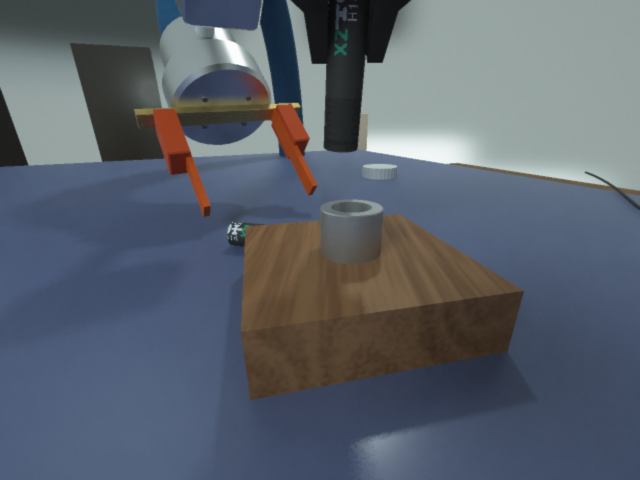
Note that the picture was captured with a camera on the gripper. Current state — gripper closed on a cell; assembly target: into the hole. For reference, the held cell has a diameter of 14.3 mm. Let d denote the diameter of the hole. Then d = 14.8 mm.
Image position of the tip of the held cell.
(340, 149)
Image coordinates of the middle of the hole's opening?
(351, 206)
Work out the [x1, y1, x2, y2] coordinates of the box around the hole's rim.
[331, 201, 371, 212]
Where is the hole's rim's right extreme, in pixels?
(371, 207)
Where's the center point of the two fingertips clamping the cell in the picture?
(345, 46)
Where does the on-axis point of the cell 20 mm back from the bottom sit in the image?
(343, 96)
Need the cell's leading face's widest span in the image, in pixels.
34
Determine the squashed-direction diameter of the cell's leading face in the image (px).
7
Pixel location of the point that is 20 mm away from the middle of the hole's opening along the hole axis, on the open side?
(352, 150)
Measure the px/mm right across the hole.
2.7
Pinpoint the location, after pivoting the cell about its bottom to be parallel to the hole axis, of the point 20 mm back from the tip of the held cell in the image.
(341, 96)
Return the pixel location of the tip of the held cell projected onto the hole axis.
(352, 155)
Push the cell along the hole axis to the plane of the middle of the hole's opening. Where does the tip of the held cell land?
(340, 192)
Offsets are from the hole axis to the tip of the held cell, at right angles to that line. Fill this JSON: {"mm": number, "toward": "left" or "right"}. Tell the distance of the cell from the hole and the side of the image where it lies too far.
{"mm": 5, "toward": "left"}
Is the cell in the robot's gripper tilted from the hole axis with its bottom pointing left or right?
left
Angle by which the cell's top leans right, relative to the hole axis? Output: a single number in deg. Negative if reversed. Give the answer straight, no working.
3
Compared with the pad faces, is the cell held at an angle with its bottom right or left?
left
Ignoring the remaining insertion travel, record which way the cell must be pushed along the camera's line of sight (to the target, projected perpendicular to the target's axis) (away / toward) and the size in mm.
Toward, 24 mm
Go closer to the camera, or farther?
Closer.
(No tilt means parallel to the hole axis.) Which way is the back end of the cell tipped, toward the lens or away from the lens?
Toward the lens
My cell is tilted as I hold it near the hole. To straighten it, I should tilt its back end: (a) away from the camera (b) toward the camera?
a
